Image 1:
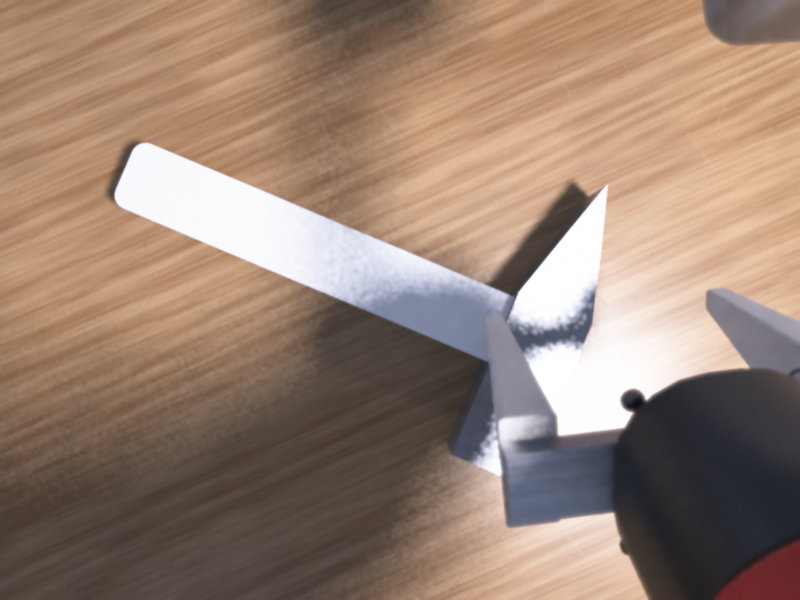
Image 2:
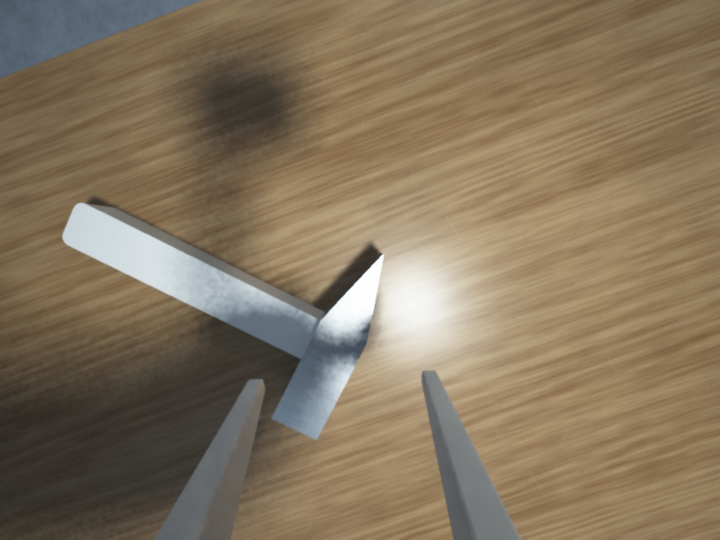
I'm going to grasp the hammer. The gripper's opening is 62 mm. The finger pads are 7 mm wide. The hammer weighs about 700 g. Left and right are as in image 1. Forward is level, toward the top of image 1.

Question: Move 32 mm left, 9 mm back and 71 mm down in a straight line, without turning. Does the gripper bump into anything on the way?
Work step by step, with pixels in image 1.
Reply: Path of the gripper's tip: [604, 311] to [475, 335]
Height above the table: 89 mm to 17 mm
After 64 mm, a finger hits the hammer at [578, 328].
Answer: Yes
